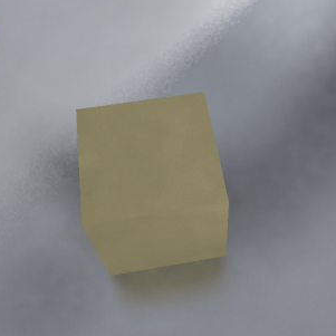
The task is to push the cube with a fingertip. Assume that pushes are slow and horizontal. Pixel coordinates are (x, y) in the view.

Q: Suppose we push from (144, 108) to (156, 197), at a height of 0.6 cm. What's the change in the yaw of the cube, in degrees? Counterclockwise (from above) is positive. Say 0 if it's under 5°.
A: 0
